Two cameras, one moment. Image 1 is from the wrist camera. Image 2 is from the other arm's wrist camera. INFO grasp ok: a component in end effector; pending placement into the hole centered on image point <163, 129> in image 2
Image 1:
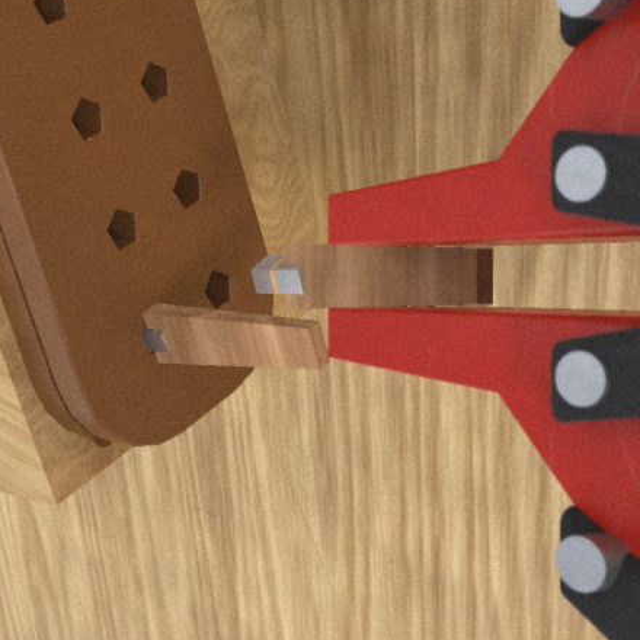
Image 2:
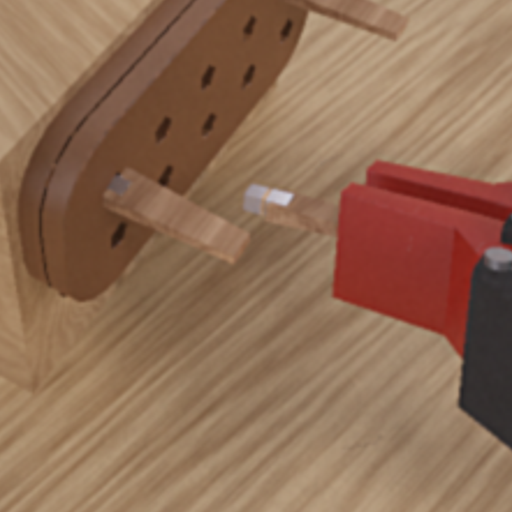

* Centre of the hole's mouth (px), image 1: (123, 228)
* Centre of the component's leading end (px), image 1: (265, 276)
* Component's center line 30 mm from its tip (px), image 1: (464, 276)
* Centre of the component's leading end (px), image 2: (248, 197)
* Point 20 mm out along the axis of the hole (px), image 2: (253, 171)
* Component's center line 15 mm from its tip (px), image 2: (324, 217)
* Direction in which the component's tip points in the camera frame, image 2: [-0.90, -0.15, 0.41]
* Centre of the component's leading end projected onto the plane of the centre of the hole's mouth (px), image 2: (144, 148)
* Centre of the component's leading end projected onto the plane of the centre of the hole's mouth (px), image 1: (132, 273)
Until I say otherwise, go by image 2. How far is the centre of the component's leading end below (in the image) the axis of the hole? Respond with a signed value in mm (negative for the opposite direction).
+4.6
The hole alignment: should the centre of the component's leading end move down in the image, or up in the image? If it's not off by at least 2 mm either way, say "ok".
Up
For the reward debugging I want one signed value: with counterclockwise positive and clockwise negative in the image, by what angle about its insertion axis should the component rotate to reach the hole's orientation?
25°
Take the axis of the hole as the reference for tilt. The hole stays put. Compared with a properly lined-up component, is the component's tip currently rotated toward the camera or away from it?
The tip is rotated 4° away from the camera.
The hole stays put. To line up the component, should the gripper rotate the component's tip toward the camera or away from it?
Rotate the tip 4° toward the camera.
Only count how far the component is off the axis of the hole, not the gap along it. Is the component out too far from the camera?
No
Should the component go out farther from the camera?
Yes
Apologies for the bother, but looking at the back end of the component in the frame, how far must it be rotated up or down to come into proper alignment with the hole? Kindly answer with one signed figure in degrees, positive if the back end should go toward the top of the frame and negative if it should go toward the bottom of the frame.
-10°
